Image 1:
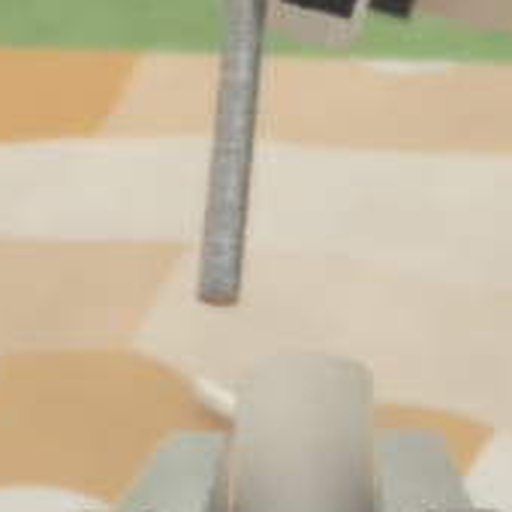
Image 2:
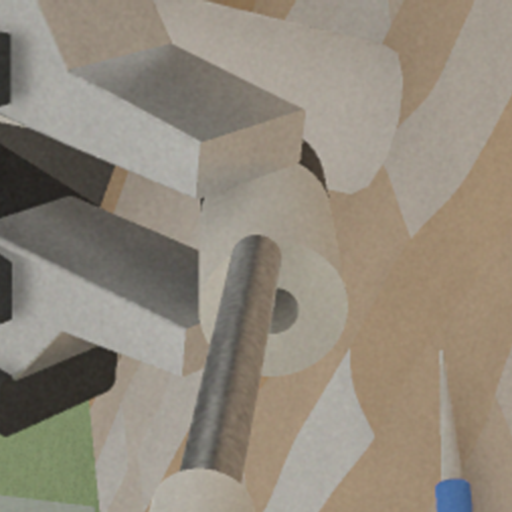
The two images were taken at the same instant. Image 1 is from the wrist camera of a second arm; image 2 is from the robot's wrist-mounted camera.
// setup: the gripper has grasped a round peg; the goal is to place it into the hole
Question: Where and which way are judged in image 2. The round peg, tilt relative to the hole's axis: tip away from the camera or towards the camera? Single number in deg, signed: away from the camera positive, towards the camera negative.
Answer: -3
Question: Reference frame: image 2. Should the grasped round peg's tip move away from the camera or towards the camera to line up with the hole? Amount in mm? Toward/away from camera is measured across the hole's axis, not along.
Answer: 9 mm away
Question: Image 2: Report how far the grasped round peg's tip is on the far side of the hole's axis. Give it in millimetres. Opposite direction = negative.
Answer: -9
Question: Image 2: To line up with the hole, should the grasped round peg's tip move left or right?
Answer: right
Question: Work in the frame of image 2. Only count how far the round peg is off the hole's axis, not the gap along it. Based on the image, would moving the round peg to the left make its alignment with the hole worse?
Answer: Yes
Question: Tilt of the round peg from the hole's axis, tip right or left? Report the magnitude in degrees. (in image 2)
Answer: 8 deg right
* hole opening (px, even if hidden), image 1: (304, 382)
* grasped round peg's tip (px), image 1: (217, 299)
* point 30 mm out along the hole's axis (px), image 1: (307, 124)
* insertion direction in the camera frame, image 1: [0.01, 0.92, -0.39]
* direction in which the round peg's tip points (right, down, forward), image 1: [-0.06, 0.96, -0.27]
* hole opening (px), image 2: (273, 311)
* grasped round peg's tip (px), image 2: (256, 257)
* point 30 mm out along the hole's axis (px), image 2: (289, 496)
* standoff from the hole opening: 8 mm
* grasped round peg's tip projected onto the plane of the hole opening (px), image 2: (253, 220)
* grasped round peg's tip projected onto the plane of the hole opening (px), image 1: (215, 370)
